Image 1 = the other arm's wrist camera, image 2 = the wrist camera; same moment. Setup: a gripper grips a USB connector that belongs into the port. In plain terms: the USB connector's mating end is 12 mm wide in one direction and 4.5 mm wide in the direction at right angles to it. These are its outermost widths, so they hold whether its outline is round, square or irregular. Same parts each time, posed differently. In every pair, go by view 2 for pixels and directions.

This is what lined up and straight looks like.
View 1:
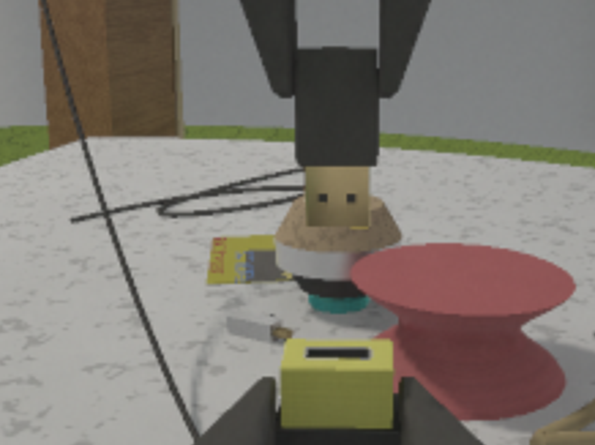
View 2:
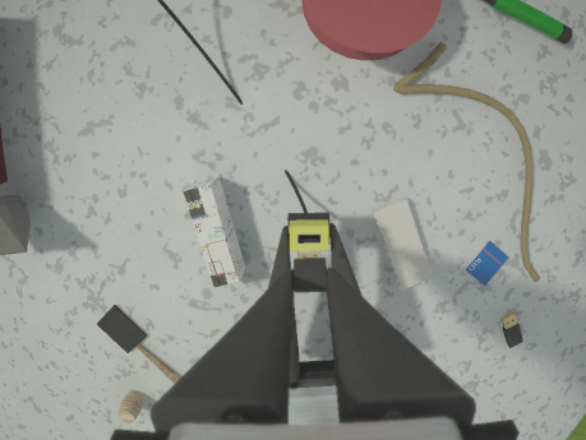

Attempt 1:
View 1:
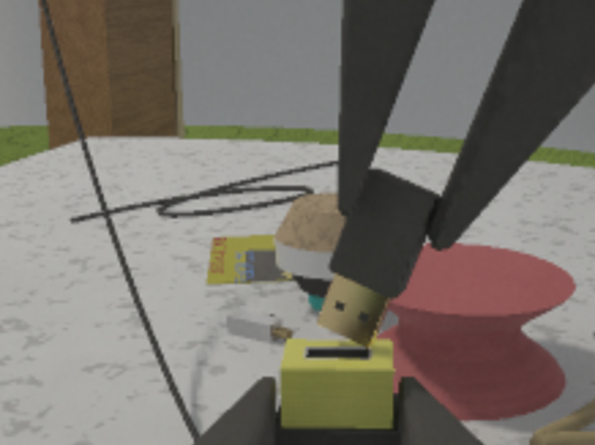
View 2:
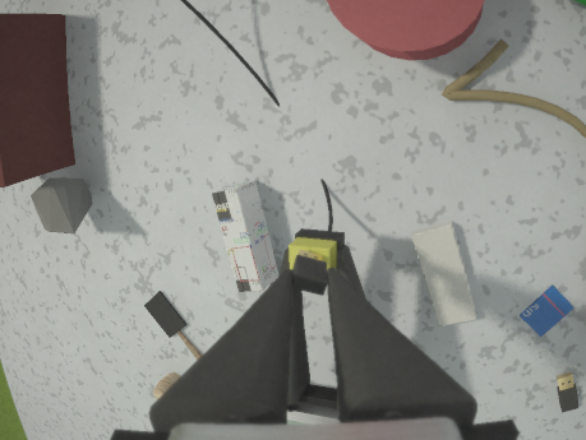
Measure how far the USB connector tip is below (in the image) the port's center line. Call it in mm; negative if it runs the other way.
-4

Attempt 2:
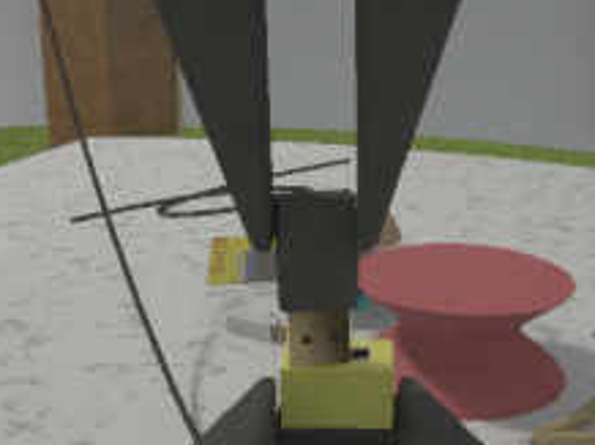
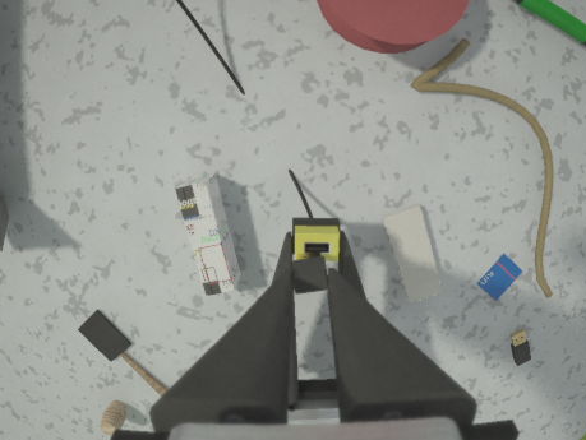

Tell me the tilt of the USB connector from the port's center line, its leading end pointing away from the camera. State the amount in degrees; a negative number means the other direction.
0

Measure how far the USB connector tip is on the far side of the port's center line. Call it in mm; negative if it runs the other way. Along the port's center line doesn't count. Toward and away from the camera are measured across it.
4

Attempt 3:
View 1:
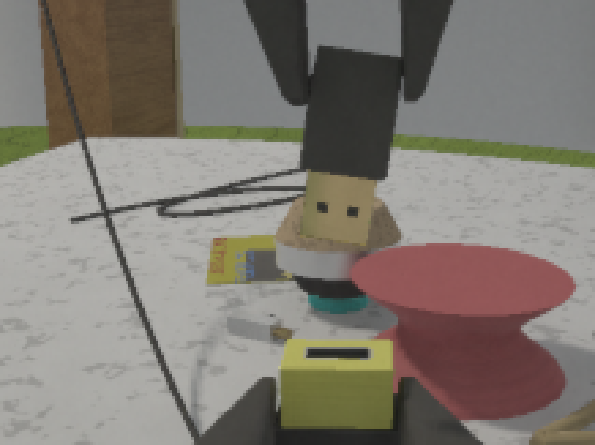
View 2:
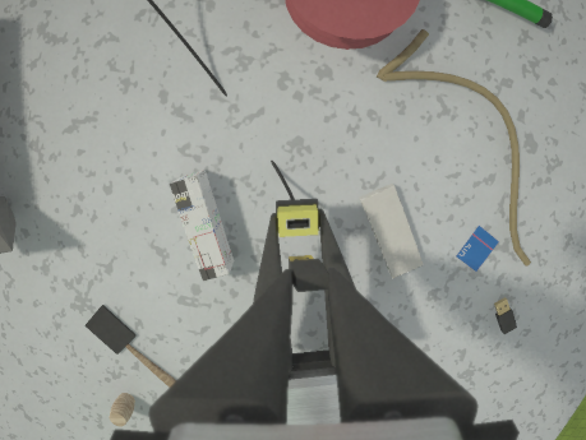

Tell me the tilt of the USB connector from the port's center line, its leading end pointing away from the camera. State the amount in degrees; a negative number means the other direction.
3

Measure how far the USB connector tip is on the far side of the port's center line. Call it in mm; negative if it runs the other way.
11

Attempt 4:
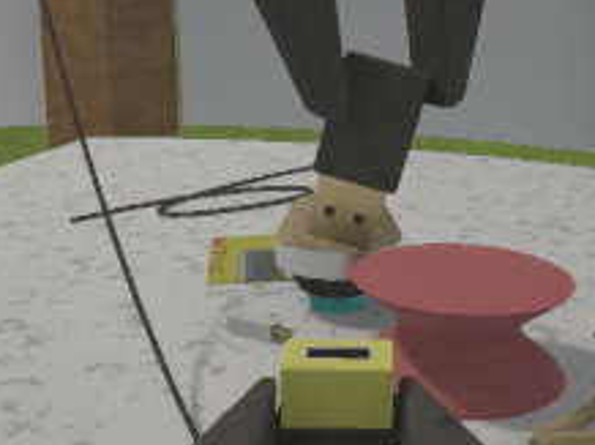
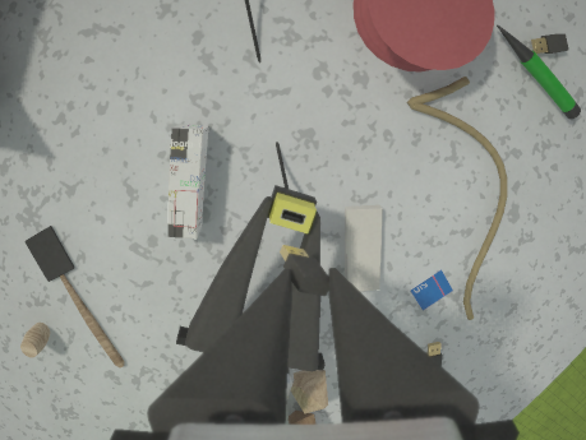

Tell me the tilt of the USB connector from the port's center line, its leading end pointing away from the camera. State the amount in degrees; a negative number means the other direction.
-9

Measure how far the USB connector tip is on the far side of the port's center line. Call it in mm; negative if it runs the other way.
8
